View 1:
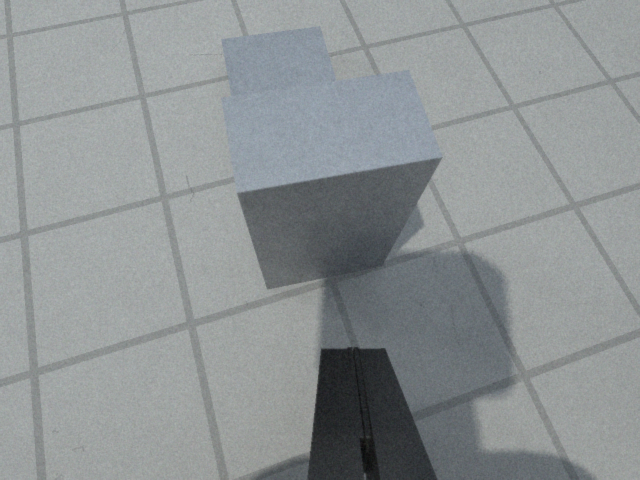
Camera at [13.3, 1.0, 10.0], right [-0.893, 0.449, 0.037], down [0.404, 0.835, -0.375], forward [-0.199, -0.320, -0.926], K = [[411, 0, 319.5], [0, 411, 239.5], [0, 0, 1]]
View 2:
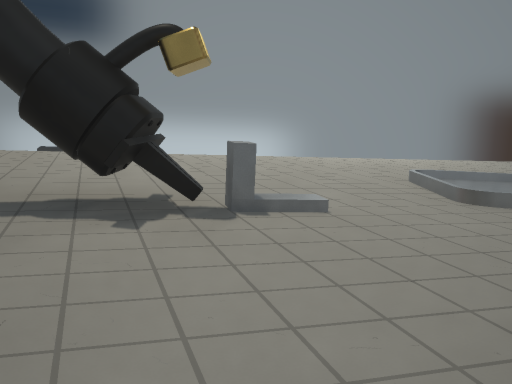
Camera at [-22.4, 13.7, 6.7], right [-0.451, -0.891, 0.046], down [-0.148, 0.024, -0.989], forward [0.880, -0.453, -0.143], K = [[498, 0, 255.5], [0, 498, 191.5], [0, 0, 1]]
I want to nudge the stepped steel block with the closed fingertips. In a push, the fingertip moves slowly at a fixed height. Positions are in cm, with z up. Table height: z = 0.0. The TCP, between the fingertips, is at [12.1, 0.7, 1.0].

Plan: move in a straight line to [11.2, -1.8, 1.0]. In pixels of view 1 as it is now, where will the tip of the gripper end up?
[332, 247]

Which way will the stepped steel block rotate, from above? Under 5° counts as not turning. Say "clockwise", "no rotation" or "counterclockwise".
no rotation

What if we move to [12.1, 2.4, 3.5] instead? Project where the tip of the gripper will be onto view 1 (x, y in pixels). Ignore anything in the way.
[424, 456]

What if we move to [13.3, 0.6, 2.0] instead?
[299, 386]
